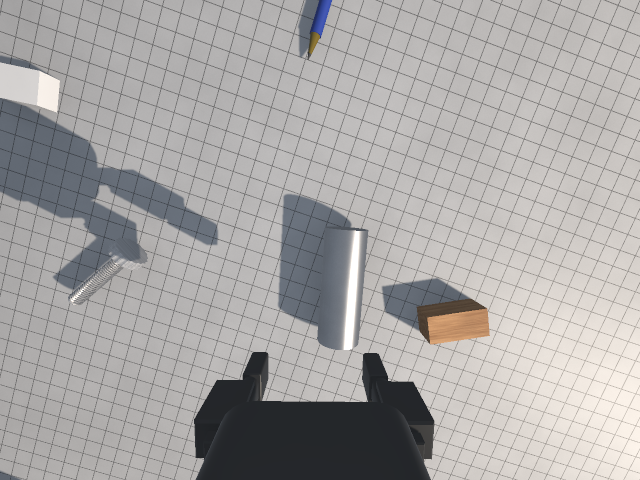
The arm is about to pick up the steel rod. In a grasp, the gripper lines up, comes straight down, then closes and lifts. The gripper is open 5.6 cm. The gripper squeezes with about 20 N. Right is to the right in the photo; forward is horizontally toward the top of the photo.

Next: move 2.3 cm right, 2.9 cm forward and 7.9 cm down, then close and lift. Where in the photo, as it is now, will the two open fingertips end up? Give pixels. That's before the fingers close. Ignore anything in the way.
(310, 282) and (375, 283)

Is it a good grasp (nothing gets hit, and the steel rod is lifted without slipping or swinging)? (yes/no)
yes

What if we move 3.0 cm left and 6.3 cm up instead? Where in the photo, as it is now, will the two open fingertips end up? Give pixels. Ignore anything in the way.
(159, 460) and (309, 461)

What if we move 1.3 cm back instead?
(269, 385) and (362, 386)

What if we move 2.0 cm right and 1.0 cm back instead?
(301, 381) and (394, 381)

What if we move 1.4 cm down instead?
(272, 353) and (358, 354)

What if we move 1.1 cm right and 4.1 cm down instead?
(293, 334) and (368, 335)

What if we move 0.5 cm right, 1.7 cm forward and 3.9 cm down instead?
(283, 313) and (360, 314)
